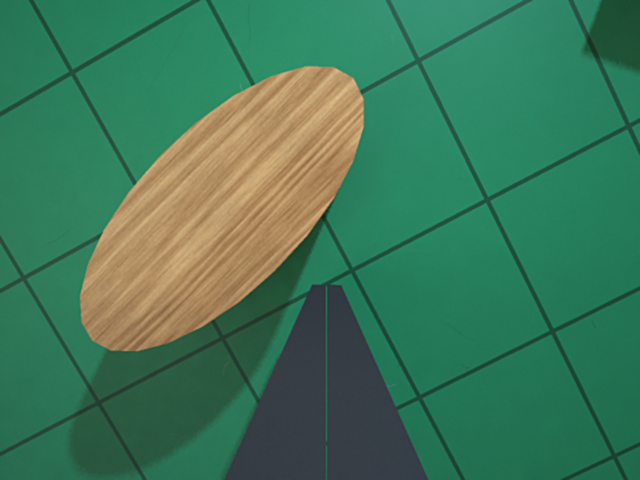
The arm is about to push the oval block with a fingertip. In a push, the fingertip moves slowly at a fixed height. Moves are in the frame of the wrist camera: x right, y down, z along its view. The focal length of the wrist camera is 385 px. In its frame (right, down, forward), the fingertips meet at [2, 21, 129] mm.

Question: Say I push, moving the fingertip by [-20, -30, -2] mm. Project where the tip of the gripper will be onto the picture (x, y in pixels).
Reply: [264, 214]

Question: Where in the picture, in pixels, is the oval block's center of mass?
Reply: [236, 212]

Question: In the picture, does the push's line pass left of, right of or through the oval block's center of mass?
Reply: Right of it

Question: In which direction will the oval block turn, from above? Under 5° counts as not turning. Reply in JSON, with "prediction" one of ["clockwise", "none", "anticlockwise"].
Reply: {"prediction": "anticlockwise"}

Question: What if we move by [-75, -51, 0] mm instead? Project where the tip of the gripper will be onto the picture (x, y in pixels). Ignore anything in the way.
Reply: [102, 151]

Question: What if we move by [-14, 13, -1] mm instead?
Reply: [283, 342]

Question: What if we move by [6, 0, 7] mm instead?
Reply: [342, 299]

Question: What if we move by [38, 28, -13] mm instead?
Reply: [454, 400]

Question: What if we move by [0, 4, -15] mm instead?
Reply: [327, 324]
